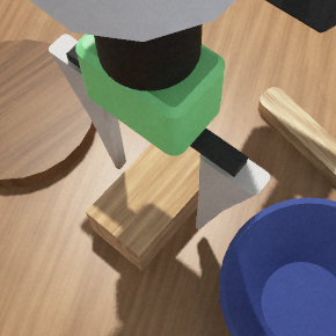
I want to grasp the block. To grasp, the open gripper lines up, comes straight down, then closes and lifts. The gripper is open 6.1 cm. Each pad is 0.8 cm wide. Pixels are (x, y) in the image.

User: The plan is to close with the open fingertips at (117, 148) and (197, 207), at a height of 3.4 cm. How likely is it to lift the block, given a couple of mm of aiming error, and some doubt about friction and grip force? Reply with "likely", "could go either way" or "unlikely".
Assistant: unlikely
